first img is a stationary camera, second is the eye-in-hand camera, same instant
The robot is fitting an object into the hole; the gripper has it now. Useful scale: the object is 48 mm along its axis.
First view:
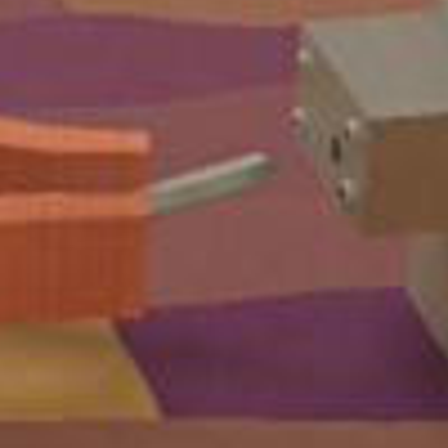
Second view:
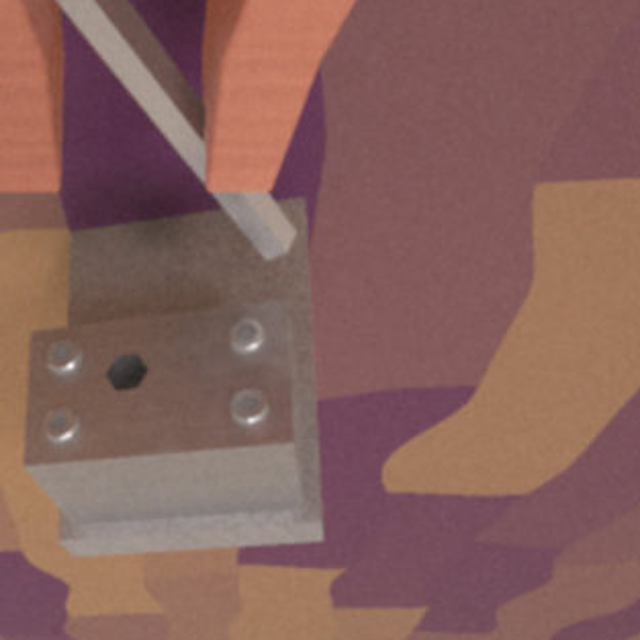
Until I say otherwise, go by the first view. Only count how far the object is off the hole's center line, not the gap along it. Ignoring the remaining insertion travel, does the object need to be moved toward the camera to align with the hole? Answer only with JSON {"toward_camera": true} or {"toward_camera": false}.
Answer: {"toward_camera": true}

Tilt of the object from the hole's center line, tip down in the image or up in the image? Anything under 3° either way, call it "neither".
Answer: Up

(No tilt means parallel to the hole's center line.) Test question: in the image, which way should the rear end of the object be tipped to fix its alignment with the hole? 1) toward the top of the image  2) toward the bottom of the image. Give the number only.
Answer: 1

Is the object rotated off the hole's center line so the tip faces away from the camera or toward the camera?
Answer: Away

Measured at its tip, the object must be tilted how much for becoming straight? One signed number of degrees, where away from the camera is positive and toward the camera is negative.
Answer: -18°
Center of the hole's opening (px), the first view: (336, 150)
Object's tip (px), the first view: (264, 169)
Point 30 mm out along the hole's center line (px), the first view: (154, 168)
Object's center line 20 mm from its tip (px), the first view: (166, 198)
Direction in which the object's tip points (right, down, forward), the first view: [0.91, -0.27, 0.30]
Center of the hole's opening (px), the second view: (126, 372)
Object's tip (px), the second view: (277, 242)
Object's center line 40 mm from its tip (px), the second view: (103, 16)
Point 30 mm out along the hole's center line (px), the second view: (60, 233)
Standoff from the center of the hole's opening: 5.0 mm
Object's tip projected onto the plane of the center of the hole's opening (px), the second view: (280, 265)
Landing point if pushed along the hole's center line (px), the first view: (292, 166)

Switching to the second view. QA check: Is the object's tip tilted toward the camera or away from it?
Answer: The tip is tilted 5° toward the camera.

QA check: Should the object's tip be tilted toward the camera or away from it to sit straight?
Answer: The tip should be tilted 5° away from the camera.

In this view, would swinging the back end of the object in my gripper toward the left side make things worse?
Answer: Yes
